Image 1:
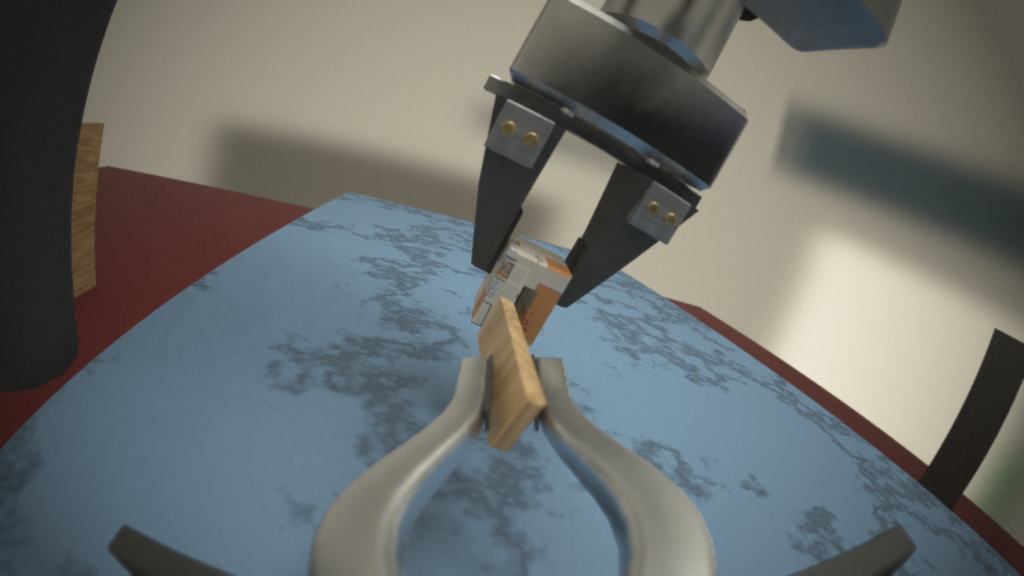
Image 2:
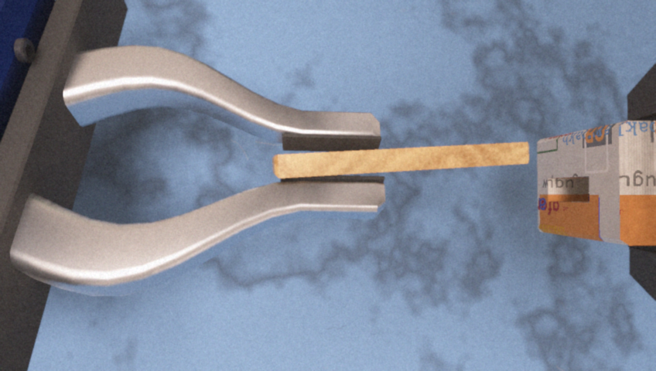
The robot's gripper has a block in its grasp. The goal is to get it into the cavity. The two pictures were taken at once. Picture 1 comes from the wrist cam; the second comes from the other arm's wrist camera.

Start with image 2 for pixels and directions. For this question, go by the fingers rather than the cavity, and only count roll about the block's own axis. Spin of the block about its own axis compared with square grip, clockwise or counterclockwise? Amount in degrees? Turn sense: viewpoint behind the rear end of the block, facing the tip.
clockwise, 32 degrees
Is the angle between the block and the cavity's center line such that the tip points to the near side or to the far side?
far side
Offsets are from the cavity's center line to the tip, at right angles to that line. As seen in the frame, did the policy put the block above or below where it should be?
Above
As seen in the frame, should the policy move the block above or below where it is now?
Below
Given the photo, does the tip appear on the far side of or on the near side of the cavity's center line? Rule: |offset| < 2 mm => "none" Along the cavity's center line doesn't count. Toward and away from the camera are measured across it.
far side
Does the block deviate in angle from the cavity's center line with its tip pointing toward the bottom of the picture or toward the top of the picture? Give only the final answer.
up
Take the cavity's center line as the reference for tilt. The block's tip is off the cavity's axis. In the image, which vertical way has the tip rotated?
Up
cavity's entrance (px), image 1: [521, 307]
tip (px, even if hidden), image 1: [495, 317]
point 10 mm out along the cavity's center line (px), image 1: [522, 319]
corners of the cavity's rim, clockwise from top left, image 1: [524, 285], [538, 292], [518, 328], [503, 322]
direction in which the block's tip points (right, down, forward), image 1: [-0.11, -0.32, 0.94]
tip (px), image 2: [512, 152]
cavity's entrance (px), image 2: [567, 189]
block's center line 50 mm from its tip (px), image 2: [308, 164]
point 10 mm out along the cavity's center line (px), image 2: [527, 189]
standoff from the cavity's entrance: 12.3 mm
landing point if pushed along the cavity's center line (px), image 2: [560, 153]
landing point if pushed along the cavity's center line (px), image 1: [495, 303]
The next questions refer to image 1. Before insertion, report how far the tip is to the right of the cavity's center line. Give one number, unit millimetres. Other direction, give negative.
-9.2
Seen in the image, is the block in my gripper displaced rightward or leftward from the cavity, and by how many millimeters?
Leftward, 9.2 mm
